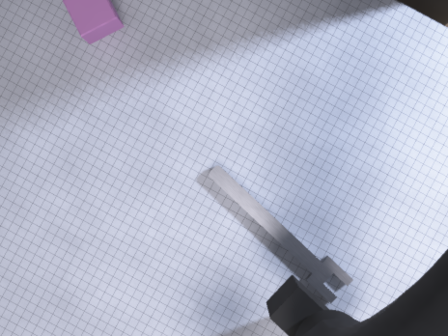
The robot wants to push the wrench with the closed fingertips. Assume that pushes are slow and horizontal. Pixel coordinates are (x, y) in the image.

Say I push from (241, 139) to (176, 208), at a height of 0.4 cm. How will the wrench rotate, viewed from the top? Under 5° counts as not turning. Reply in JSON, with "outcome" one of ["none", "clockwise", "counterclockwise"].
{"outcome": "counterclockwise"}
